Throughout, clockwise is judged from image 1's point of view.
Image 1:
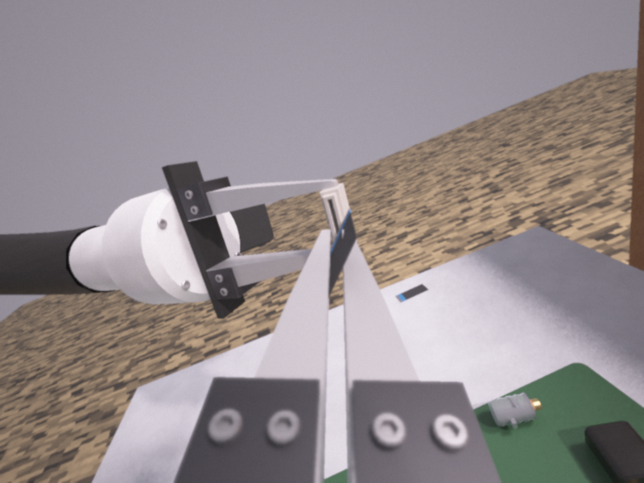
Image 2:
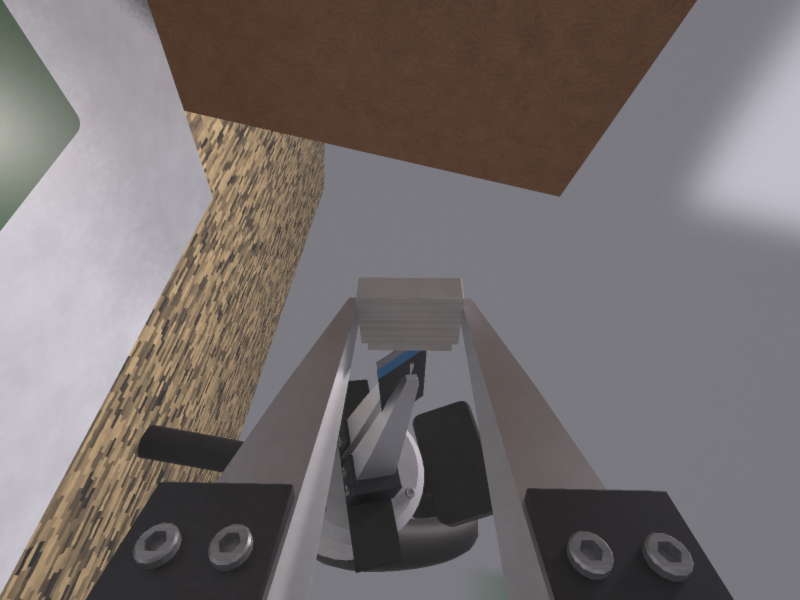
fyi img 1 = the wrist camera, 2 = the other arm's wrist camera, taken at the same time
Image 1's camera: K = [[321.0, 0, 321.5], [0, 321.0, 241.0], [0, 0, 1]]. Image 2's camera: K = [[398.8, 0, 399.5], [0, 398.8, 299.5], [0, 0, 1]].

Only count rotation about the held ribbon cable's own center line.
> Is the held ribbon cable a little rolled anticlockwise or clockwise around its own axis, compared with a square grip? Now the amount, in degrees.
24 deg clockwise
